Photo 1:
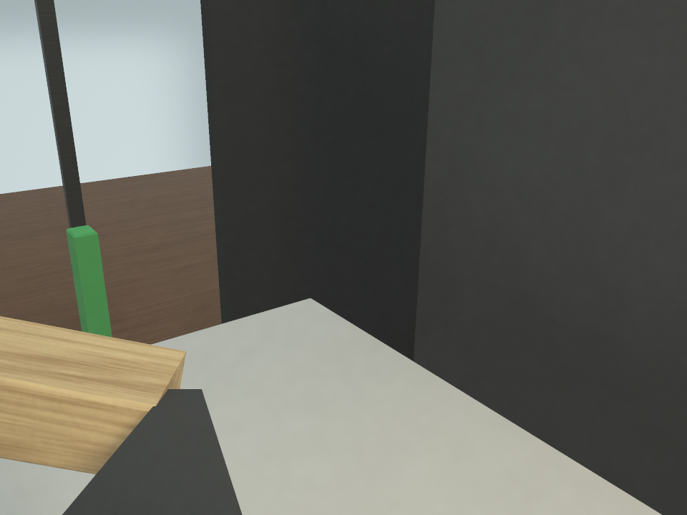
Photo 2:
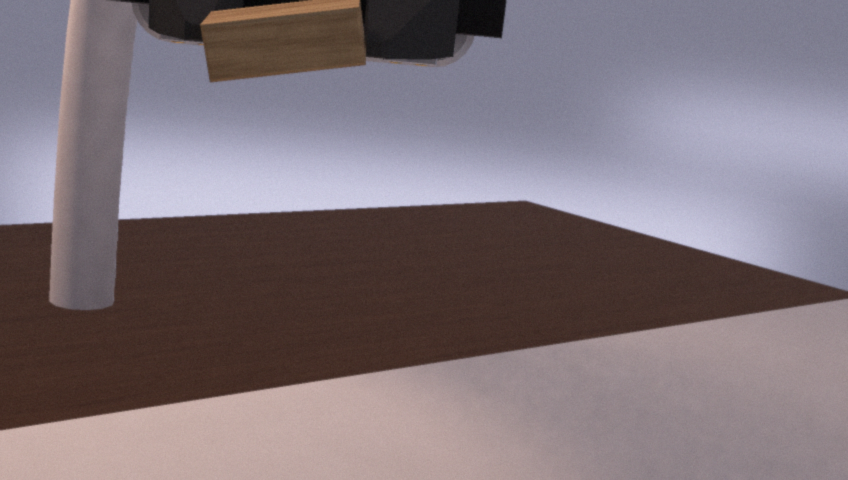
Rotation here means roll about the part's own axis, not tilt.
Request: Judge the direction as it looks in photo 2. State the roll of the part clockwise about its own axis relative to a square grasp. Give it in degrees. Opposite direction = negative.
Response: -12

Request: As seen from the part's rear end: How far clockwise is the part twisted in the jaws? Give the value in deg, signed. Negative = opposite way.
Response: 12
